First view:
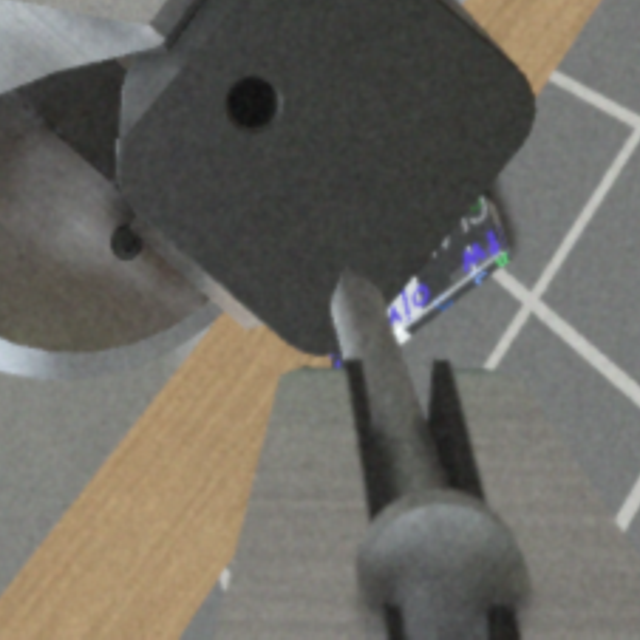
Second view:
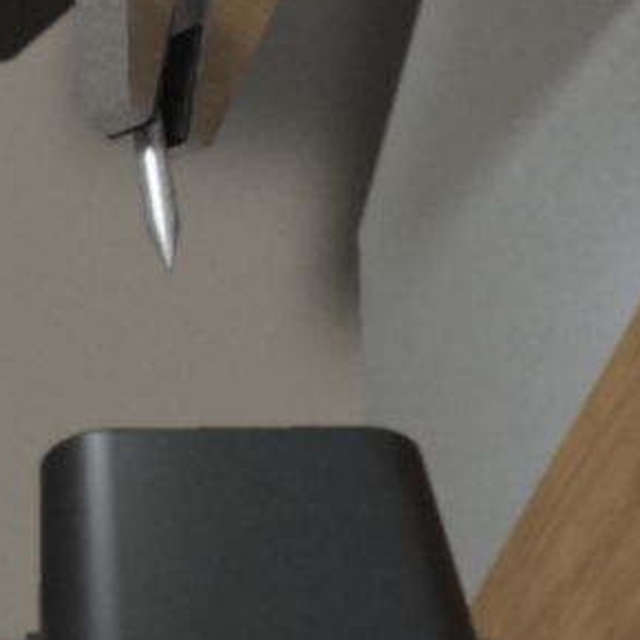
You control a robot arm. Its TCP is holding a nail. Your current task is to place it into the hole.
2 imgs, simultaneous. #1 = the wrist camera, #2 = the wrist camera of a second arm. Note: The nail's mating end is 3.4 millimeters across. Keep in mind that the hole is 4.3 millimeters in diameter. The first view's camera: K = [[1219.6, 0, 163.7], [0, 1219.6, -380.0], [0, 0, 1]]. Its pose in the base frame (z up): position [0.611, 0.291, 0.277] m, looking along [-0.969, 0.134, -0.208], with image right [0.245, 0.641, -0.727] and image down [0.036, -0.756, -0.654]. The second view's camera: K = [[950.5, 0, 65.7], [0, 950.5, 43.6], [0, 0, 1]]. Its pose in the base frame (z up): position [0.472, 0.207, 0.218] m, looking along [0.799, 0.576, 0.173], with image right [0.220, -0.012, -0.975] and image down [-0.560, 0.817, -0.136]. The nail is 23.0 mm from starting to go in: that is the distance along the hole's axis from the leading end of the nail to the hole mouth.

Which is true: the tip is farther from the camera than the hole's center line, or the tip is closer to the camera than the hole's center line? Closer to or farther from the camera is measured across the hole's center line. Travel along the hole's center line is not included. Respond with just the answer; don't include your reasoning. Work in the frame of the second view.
farther

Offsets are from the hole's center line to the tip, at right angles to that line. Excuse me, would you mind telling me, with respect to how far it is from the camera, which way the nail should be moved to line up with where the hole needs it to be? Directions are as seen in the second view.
Nearer the camera

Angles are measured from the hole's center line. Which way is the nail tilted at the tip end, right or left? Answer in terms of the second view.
Right

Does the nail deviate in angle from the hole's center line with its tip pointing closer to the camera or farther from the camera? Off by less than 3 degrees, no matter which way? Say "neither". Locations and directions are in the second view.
neither

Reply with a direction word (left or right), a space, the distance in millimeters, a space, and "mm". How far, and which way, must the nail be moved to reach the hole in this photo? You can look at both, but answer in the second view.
left 5.4 mm

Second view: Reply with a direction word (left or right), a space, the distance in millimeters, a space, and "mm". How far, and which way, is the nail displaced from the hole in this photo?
right 5.4 mm
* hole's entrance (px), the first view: [254, 104]
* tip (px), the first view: [347, 270]
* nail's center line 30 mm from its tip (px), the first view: [442, 589]
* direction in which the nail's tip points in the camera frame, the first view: [0.01, 0.07, 1.00]
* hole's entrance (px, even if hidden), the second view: [128, 514]
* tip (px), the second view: [169, 269]
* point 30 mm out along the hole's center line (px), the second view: [108, 208]
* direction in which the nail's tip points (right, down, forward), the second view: [0.04, 0.64, -0.76]
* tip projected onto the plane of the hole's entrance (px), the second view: [199, 516]
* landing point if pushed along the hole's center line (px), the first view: [306, 141]

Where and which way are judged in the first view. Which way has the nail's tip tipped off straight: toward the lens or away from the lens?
Away from the lens, by 1.6°.

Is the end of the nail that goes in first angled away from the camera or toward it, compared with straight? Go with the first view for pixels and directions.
away
